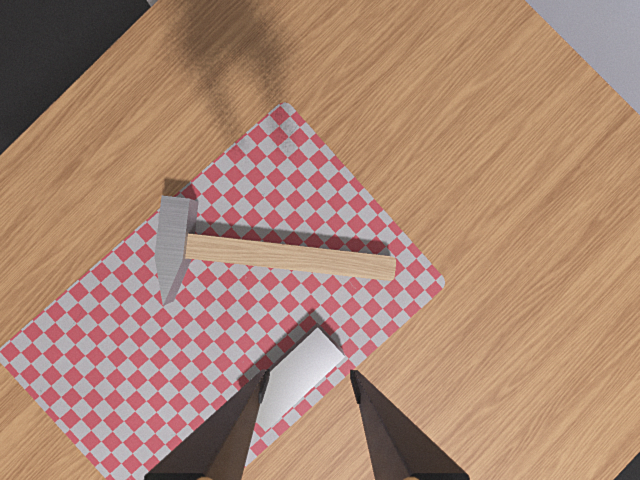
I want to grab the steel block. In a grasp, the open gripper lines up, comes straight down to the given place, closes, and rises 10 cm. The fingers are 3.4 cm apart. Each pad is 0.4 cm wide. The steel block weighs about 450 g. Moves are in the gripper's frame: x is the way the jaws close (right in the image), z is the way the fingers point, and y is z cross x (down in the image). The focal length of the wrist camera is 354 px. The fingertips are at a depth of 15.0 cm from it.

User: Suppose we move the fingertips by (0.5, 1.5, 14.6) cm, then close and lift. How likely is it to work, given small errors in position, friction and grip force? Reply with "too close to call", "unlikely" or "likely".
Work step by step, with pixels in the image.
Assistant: Open fingertips: (296, 326) and (337, 327)
Their height above the table: 2.1 cm
Way in: clear.
Between the pads: nothing. They close 0.3 cm short of it.
Answer: unlikely
